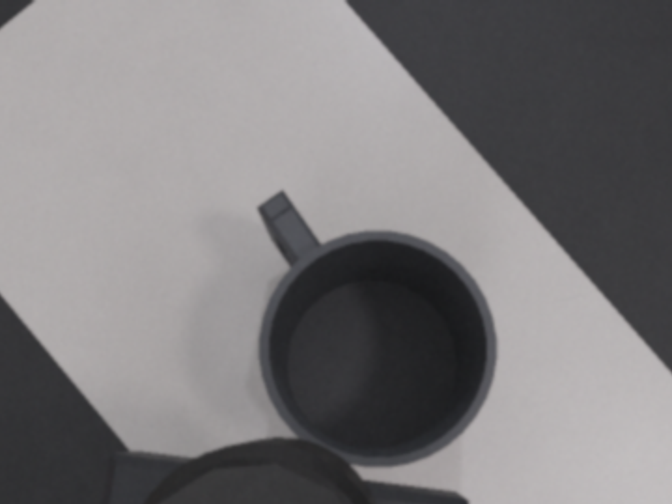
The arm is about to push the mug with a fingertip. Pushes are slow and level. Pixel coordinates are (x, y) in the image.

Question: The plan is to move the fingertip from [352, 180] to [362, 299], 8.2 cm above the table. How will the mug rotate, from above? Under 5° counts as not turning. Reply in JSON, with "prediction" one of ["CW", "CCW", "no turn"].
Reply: {"prediction": "no turn"}
